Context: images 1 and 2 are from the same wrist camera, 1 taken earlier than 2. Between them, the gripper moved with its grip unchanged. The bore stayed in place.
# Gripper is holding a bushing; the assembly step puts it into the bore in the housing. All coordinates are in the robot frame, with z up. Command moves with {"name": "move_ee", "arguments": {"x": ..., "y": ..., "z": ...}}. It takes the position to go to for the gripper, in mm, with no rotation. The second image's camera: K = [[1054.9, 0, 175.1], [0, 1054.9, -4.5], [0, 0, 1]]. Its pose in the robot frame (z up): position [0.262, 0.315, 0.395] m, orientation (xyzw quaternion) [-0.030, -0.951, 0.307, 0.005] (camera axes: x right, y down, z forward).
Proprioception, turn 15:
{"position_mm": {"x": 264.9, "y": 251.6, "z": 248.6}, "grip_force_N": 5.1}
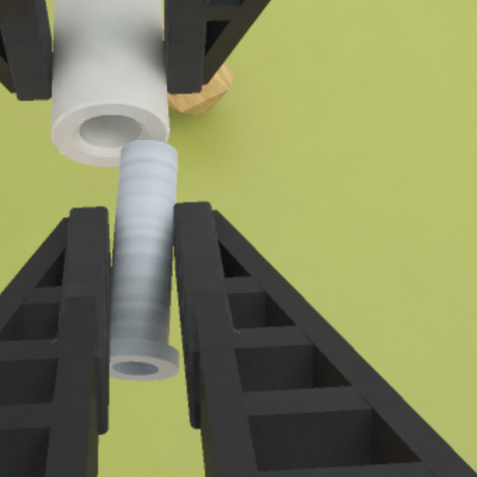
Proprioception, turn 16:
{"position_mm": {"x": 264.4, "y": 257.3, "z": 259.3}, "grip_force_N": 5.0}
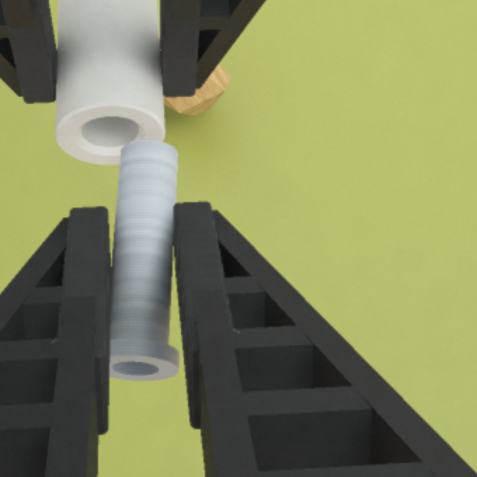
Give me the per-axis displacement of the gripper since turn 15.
{"x": -0.5, "y": 5.7, "z": 10.7}
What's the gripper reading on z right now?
259.3
